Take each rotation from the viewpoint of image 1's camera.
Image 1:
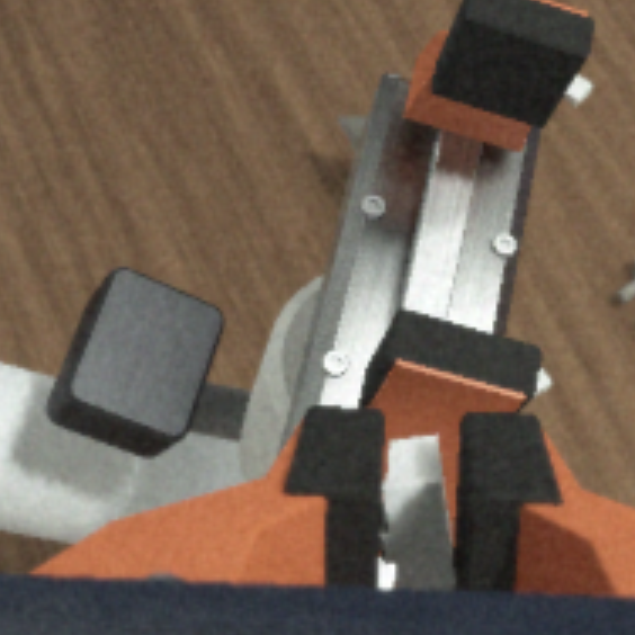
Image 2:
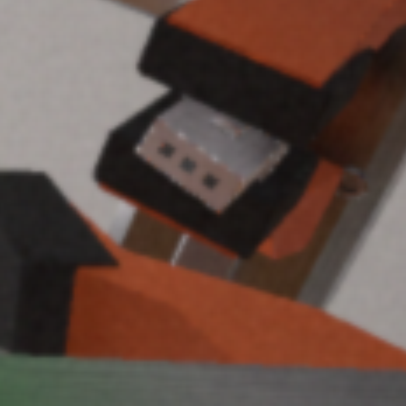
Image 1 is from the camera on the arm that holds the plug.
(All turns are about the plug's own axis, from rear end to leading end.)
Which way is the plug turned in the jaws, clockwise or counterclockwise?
counterclockwise
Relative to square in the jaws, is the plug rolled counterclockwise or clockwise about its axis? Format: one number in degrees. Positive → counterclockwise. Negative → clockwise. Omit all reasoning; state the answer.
10
